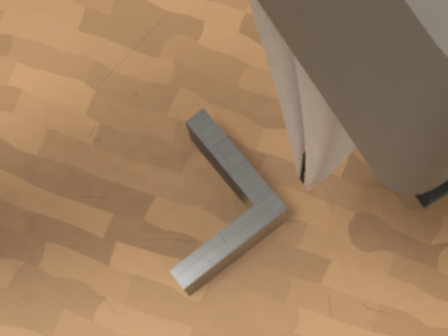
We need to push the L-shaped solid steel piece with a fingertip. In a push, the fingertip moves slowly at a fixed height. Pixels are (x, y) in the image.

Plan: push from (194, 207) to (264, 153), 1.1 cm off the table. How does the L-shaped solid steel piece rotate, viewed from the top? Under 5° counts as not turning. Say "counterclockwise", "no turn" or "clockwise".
clockwise
